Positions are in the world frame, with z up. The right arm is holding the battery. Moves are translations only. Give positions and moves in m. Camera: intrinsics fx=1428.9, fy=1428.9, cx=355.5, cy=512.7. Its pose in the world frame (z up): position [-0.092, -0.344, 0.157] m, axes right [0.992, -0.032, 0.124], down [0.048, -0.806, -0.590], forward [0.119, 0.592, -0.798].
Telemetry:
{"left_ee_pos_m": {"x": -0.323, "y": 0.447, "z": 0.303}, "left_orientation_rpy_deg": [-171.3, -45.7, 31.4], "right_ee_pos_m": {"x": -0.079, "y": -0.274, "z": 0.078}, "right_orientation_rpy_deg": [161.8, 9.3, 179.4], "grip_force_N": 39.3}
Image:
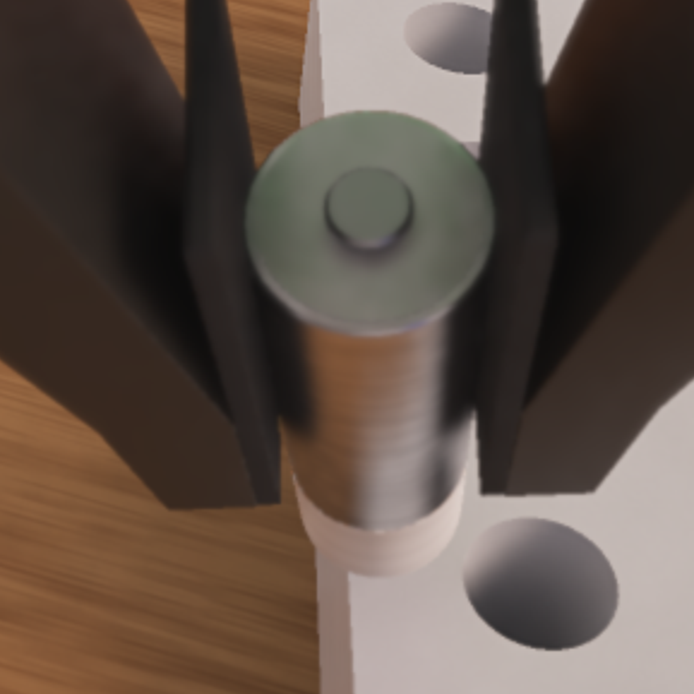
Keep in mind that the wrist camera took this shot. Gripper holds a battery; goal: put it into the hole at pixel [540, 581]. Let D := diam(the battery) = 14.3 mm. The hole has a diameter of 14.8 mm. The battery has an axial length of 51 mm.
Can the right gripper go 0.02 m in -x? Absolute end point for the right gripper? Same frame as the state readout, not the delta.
{"x": -0.099, "y": -0.274, "z": 0.078}
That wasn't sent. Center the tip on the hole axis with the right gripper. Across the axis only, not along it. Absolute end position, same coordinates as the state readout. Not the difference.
{"x": -0.063, "y": -0.277, "z": 0.078}
